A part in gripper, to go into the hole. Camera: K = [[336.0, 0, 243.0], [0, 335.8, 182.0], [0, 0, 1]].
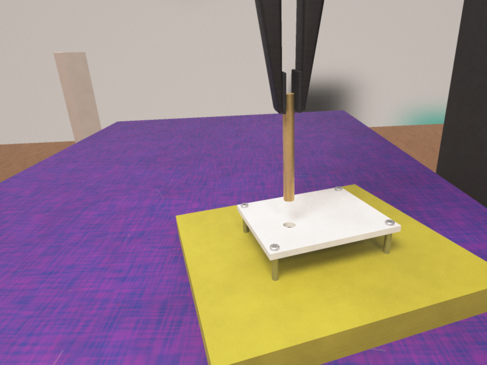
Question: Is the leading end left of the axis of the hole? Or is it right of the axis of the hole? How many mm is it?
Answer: left, 0.3 mm
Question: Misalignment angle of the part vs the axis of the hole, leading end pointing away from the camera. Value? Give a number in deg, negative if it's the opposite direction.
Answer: 0
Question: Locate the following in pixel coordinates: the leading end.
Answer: [288, 199]
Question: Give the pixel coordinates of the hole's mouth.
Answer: [289, 224]
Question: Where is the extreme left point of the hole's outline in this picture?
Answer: [283, 224]
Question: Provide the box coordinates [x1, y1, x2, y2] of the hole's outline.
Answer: [283, 221, 295, 227]
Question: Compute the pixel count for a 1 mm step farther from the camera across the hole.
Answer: 0.6
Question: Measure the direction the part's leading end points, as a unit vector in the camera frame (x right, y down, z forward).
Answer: [0.05, 0.93, 0.36]
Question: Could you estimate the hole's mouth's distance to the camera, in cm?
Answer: 26.3 cm
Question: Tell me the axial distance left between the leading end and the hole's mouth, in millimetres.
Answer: 21.1 mm
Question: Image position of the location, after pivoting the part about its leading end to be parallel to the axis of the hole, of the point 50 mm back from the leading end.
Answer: [288, 133]
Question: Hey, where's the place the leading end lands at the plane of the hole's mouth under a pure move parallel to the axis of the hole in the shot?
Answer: [289, 224]
